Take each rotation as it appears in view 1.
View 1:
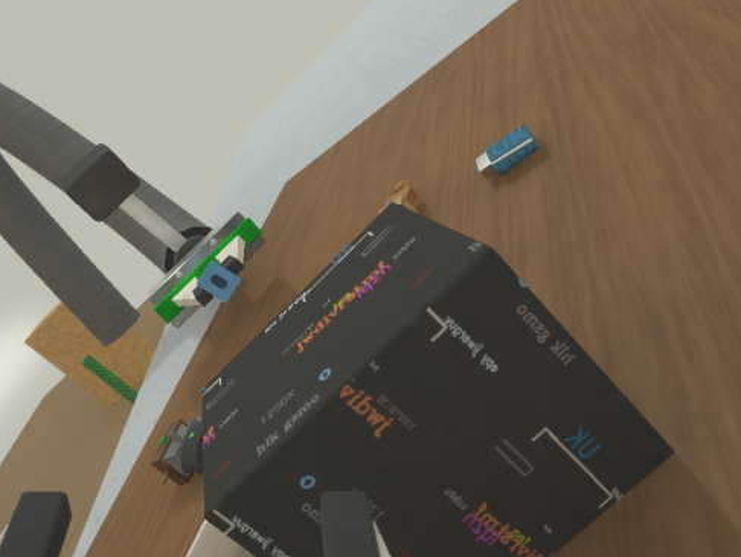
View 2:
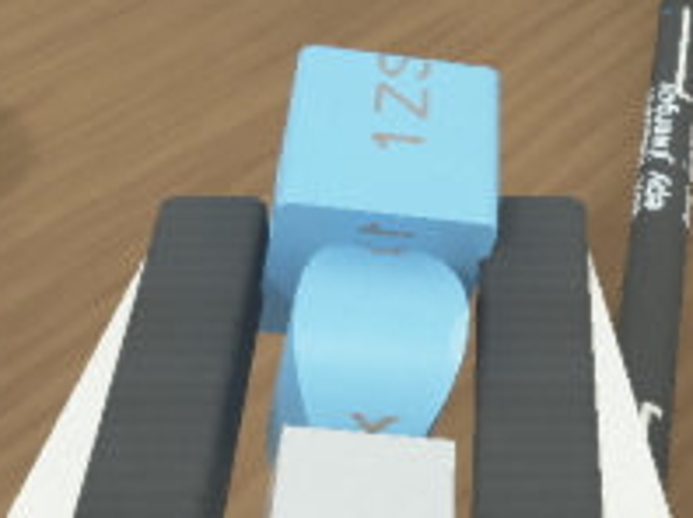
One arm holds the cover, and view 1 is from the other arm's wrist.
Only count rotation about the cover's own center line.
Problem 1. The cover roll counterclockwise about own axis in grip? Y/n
Yes
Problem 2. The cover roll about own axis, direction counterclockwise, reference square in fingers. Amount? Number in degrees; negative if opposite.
12
